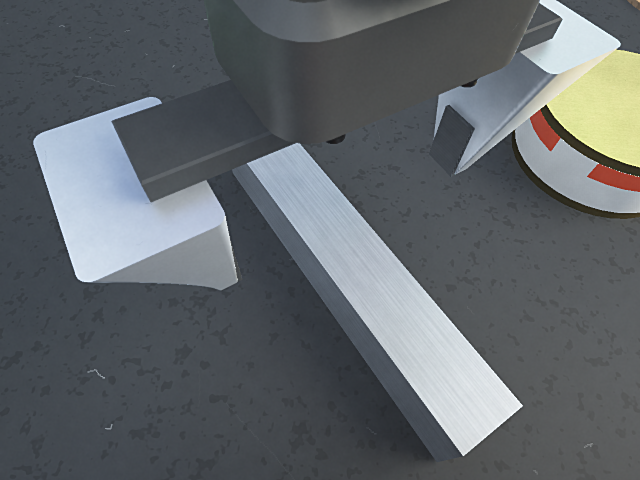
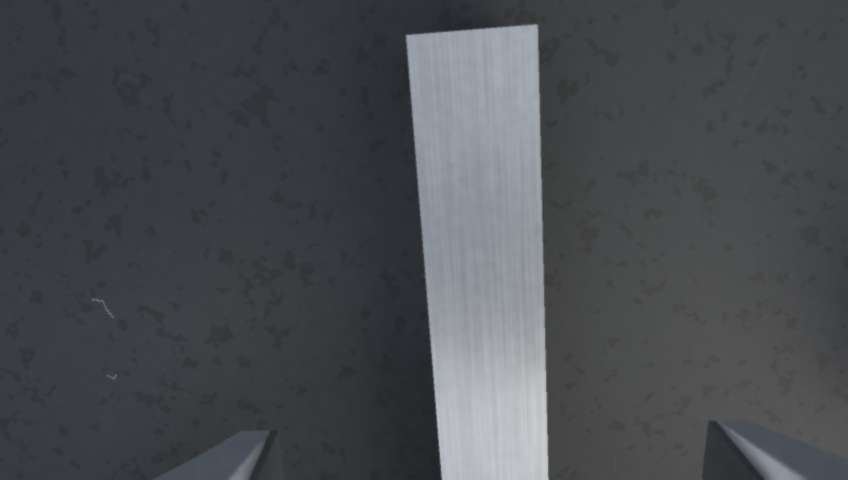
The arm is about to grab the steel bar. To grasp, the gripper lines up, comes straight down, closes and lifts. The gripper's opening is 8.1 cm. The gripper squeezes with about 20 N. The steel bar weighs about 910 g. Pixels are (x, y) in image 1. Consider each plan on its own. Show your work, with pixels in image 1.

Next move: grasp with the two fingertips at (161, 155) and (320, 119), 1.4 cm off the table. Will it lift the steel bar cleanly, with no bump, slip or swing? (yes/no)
Way in: clear.
The fingers overlap it by 1.5 cm from their tips.
They meet a corner or a slope.
That's too steep for friction to hold.
Answer: no

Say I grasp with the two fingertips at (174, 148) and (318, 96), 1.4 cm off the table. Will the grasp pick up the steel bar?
Way in: clear.
Between the pads: nothing. They close 0.8 cm to the side of it.
Answer: No

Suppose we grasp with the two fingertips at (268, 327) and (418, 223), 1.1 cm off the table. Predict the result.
Way in: clear.
The fingers overlap it by 1.8 cm from their tips.
Width at the pads: 2.5 cm
Once gripped, the pads press on it head-on.
Weight: about 910 g
Center of mass: (342, 260), 0.4 cm horizontally from the middle of where it's gripped
The pads can hold that.
Answer: It's held firmly, and lifts cleanly.
